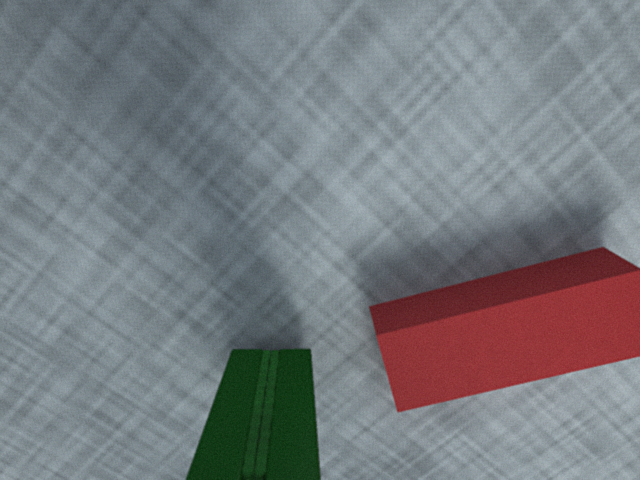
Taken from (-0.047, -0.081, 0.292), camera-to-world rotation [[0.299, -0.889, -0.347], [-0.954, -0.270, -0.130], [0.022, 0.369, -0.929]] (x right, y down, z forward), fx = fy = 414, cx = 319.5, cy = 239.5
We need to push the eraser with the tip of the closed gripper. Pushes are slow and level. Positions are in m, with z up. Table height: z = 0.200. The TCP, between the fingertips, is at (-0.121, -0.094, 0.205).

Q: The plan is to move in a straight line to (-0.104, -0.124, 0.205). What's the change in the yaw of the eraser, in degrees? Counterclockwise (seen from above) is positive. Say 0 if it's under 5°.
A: 0

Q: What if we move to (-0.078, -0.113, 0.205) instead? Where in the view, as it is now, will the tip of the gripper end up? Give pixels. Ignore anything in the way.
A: (400, 256)

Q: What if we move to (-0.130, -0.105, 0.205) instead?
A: (304, 417)

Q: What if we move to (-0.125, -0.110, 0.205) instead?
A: (328, 405)
